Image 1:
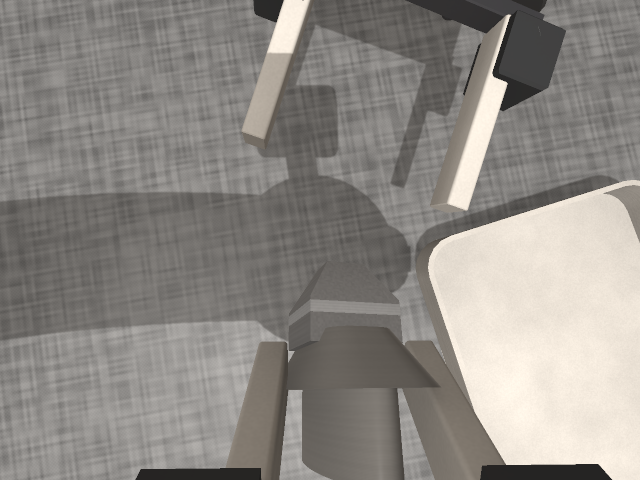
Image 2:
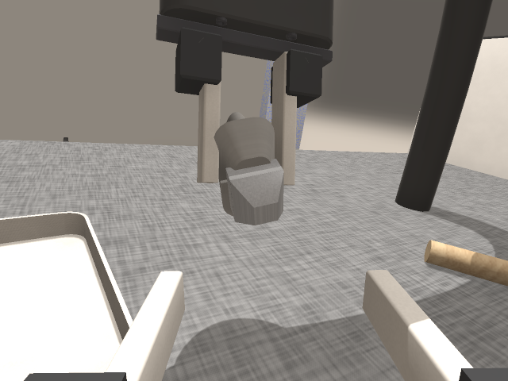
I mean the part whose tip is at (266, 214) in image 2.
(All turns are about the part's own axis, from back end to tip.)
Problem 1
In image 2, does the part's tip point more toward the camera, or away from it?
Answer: Toward
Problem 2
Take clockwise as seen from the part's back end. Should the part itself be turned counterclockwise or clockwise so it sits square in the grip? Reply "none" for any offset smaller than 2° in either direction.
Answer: Counterclockwise
